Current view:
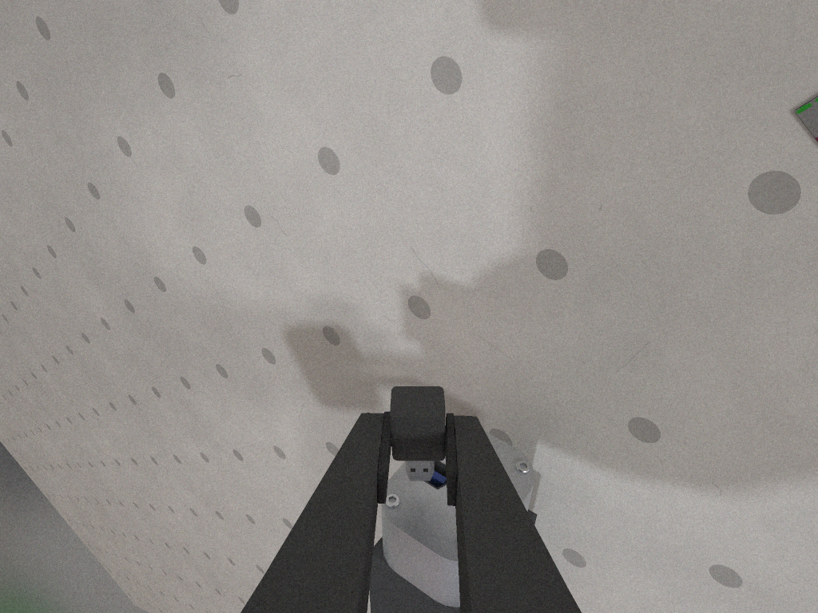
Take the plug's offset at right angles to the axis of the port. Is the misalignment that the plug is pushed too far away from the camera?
No
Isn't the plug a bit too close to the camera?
Yes
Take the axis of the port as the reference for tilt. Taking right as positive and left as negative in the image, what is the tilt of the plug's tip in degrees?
2.2°
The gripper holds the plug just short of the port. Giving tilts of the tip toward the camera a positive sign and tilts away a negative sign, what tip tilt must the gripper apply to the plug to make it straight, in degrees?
+3.7°
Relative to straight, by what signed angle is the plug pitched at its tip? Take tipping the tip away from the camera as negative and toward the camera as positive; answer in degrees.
-3.7°
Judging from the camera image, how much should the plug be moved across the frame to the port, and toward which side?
4.9 mm toward the right
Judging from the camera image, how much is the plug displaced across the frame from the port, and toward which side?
4.9 mm toward the left
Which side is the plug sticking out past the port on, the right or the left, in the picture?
left
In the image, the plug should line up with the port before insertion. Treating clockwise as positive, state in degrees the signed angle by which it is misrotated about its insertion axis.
-34.2°
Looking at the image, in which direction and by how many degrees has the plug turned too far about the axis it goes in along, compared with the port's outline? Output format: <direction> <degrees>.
counterclockwise 34.2
